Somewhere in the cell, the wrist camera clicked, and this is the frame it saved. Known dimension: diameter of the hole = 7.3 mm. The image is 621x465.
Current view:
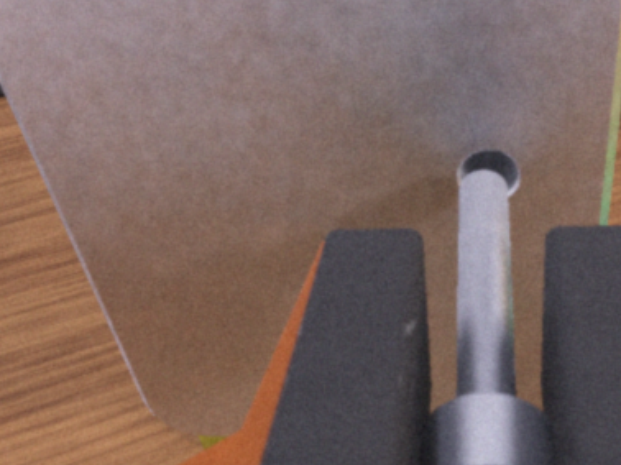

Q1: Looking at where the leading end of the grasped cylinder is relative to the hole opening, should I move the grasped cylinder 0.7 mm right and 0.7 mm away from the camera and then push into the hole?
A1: Yes. It's already straight, so go ahead.
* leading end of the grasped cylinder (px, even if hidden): (483, 185)
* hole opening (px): (488, 176)
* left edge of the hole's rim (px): (459, 176)
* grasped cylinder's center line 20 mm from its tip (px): (485, 299)
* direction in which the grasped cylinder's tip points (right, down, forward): [-0.01, -0.73, 0.69]
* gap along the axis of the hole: 2.8 mm
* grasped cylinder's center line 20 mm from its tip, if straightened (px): (485, 299)
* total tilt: 0°
